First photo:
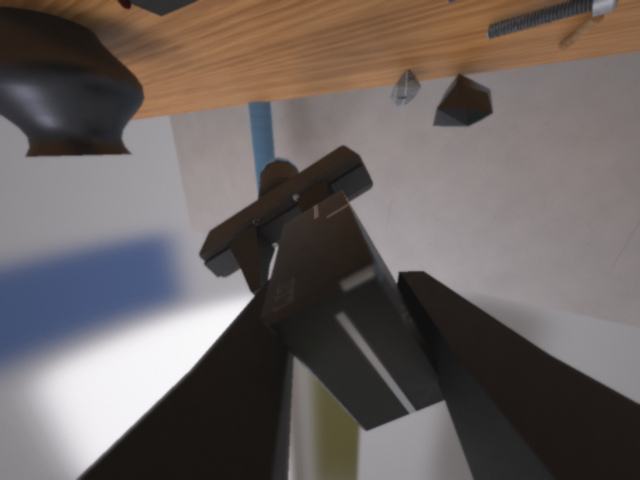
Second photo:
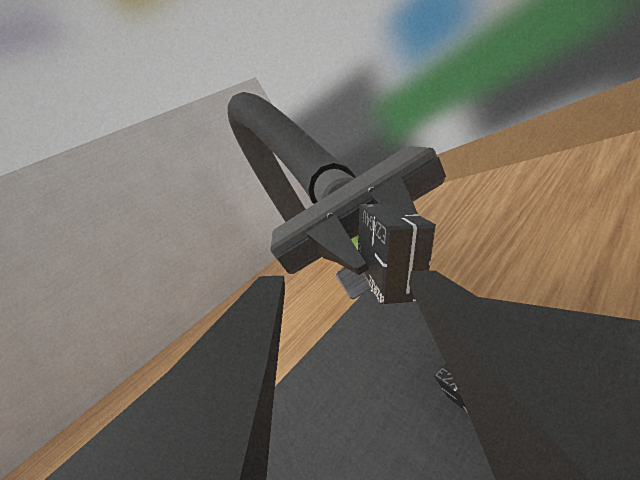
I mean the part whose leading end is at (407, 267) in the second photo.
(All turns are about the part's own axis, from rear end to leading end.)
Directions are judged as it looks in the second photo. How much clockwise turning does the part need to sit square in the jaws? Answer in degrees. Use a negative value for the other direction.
-30.8

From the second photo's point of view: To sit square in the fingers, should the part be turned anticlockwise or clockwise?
Anticlockwise

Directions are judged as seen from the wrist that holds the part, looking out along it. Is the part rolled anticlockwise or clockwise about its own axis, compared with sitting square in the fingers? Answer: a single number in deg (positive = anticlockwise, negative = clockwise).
30.8
